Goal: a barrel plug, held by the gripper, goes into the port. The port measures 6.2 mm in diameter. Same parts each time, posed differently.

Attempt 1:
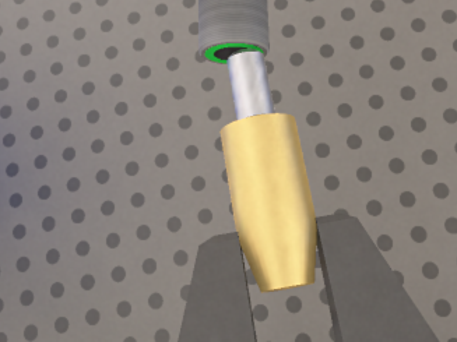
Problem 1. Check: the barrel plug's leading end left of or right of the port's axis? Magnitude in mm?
right, 1.5 mm
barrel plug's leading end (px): (244, 53)
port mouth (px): (234, 53)
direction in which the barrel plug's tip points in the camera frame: [-0.16, -0.89, 0.42]
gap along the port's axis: 0.4 mm

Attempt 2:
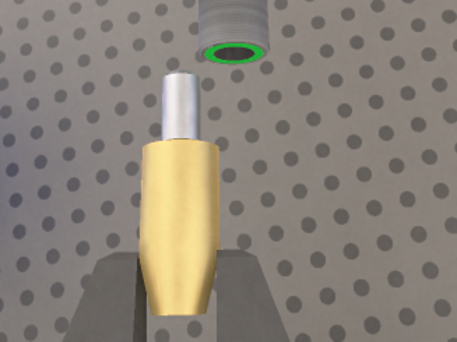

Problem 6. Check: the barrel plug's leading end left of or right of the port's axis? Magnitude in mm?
left, 7.7 mm
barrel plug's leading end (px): (181, 73)
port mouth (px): (234, 53)
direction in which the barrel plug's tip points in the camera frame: [-0.02, -0.91, 0.41]
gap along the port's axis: 3.0 mm

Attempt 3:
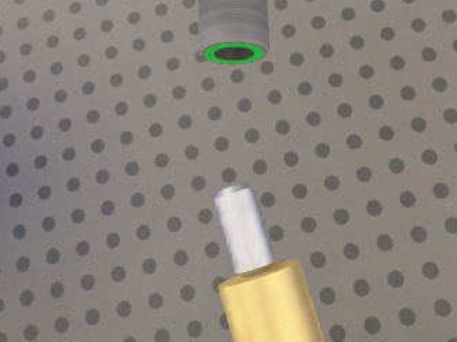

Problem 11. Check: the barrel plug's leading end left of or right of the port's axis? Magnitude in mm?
left, 0.7 mm
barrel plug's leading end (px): (232, 186)
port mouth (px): (234, 53)
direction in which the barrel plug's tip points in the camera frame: [-0.30, -0.92, 0.26]
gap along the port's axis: 20.2 mm

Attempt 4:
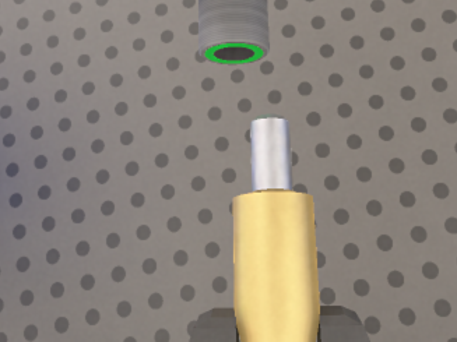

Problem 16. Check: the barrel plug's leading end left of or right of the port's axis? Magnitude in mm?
right, 4.8 mm
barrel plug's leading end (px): (269, 117)
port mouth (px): (234, 53)
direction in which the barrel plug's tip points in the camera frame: [-0.01, -0.91, 0.41]
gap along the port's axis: 10.4 mm

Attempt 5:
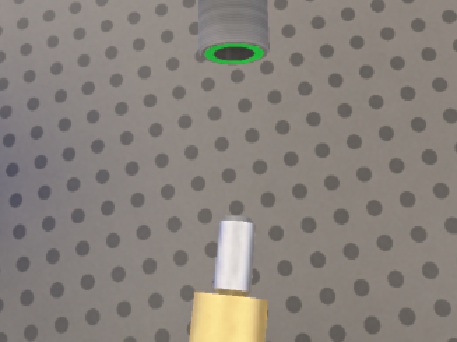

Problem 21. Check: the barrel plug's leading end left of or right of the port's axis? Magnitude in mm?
right, 0.1 mm
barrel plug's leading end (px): (238, 217)
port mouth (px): (234, 53)
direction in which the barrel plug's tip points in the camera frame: [0.10, -0.91, 0.40]
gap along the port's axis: 22.0 mm

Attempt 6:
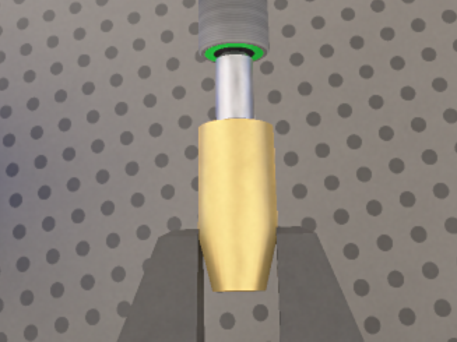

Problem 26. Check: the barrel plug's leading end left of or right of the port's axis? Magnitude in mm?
0.0 mm
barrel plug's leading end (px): (234, 55)
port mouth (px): (234, 53)
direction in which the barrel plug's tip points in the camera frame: [-0.02, -0.91, 0.41]
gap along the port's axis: 0.3 mm

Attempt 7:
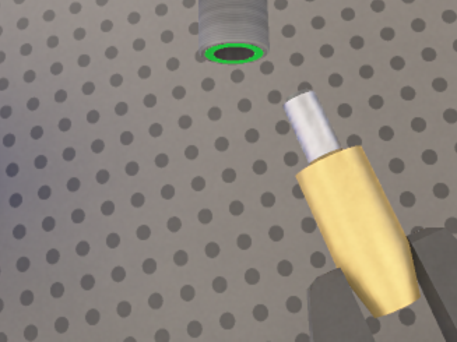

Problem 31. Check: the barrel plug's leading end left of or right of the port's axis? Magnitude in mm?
right, 9.2 mm
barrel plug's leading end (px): (296, 94)
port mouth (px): (234, 53)
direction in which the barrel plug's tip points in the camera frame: [-0.39, -0.85, 0.37]
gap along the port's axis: 4.9 mm
